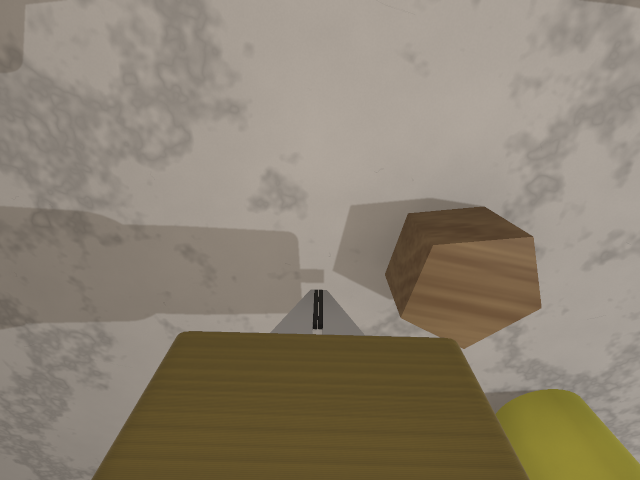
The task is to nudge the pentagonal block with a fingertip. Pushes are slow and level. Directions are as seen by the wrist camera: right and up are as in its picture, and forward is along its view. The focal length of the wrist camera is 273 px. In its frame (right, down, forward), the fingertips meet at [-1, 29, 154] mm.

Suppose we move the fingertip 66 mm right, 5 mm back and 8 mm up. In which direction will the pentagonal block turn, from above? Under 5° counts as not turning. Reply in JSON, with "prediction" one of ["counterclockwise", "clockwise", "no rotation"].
{"prediction": "counterclockwise"}

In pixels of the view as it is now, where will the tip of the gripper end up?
[440, 279]

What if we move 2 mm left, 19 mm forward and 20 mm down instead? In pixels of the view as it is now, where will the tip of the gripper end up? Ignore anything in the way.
[316, 317]
